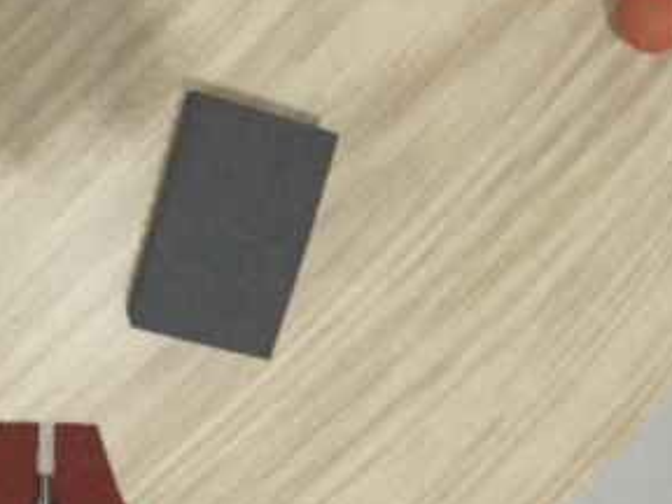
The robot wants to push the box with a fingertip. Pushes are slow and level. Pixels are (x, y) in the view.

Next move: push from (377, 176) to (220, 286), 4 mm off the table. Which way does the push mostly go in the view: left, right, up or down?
left

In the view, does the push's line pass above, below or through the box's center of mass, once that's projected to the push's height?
Below it

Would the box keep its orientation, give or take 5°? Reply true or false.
false
